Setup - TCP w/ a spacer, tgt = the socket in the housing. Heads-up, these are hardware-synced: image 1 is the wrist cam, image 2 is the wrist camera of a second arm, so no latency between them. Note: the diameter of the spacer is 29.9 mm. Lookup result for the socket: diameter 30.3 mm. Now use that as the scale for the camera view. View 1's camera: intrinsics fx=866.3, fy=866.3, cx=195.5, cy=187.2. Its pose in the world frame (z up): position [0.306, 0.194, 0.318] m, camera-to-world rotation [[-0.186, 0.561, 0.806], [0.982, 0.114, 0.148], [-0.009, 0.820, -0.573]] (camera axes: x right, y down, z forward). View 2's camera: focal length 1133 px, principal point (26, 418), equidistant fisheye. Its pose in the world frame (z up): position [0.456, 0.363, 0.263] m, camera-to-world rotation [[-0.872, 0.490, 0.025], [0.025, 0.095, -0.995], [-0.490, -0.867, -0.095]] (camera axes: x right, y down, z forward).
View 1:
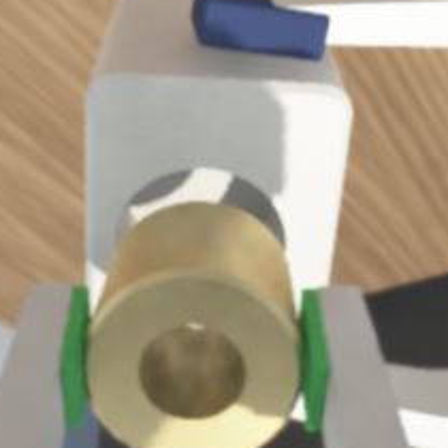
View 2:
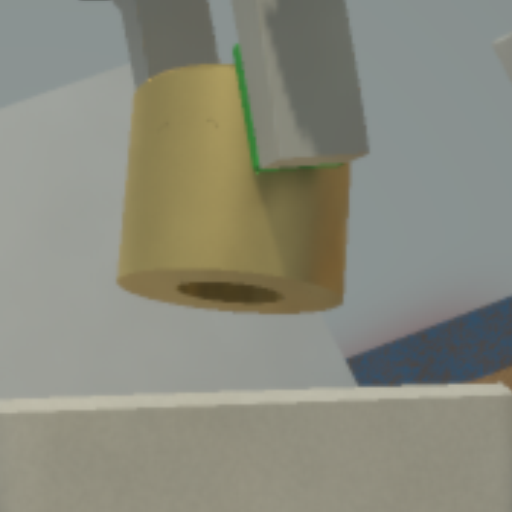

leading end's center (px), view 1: (199, 287)
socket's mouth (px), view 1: (200, 246)
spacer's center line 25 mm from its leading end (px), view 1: (192, 368)
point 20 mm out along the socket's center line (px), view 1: (199, 313)
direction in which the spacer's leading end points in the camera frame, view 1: [0.04, -0.32, 0.95]
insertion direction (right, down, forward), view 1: [0.01, -0.46, 0.89]
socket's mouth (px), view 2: (233, 393)
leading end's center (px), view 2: (230, 293)
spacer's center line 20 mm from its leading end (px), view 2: (240, 147)
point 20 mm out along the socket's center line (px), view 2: (225, 241)
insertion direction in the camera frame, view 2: [0.04, 1.00, 0.00]
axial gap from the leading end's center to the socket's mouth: 13.2 mm
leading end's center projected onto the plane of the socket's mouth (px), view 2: (234, 393)
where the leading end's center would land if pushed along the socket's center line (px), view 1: (200, 245)
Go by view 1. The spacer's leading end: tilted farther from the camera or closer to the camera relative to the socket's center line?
farther
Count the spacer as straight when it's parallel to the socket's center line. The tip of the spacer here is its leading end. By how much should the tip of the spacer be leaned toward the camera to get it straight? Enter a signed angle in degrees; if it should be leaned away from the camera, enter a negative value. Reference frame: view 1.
8.4°
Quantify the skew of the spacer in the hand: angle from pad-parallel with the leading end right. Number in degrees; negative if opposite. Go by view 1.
+2.2
